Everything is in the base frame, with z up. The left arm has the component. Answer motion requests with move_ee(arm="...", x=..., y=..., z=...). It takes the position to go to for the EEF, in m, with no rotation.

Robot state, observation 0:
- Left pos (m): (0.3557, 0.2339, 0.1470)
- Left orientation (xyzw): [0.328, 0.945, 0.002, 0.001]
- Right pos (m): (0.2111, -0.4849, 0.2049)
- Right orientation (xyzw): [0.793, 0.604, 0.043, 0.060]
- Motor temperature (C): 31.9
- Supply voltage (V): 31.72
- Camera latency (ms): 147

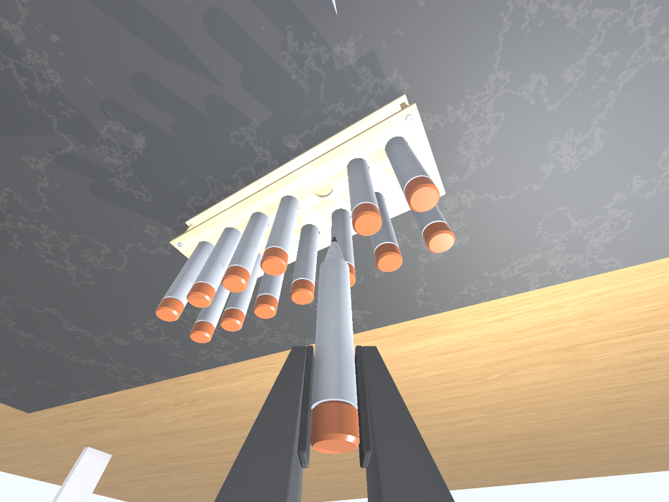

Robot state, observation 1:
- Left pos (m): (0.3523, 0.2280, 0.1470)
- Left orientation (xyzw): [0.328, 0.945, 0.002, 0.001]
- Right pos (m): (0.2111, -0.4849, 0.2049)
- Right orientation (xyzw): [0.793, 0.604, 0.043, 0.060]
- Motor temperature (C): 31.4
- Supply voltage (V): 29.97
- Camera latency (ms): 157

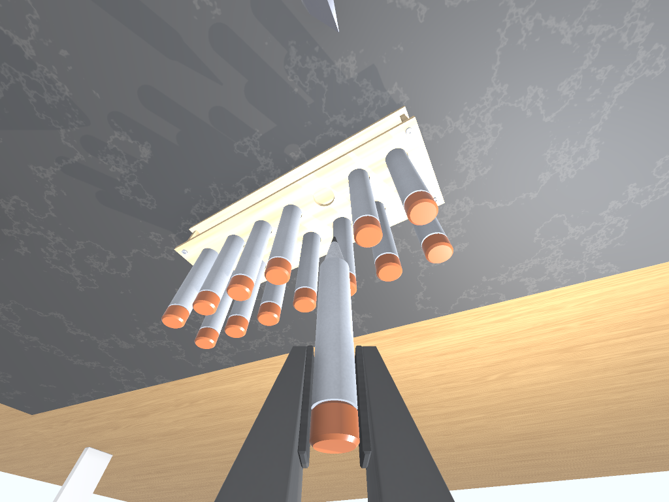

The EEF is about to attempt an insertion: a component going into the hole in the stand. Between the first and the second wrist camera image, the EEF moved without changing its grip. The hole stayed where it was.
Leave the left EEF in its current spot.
move_ee(arm="left", x=0.3523, y=0.2280, z=0.1470)

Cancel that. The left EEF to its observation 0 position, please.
move_ee(arm="left", x=0.3557, y=0.2339, z=0.1470)

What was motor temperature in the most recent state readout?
31.4 C
